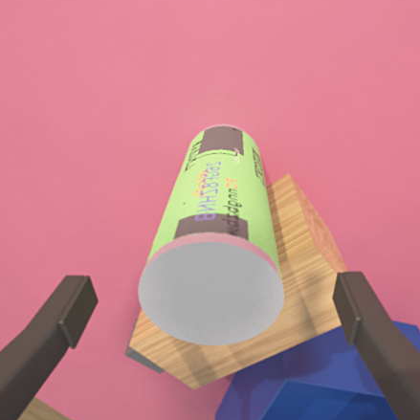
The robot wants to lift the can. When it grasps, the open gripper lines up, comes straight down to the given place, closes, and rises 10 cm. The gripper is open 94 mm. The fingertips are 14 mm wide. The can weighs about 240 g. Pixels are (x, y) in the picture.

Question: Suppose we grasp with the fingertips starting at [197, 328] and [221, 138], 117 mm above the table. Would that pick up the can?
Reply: Yes.
